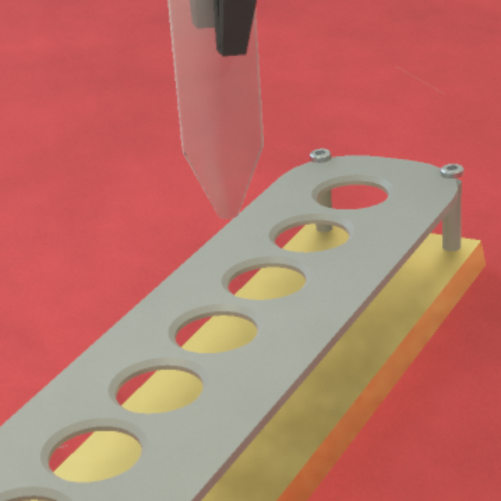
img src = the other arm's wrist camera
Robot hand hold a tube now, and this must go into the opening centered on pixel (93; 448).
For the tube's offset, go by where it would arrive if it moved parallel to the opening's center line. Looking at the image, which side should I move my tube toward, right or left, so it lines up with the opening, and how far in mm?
Left, 32.8 mm

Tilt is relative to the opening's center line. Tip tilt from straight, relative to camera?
2° toward the camera.

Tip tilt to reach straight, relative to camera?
2° away from the camera.

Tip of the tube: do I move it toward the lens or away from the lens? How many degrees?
Away from the lens, 2°

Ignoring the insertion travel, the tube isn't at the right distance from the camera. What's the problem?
It's too far from the camera.
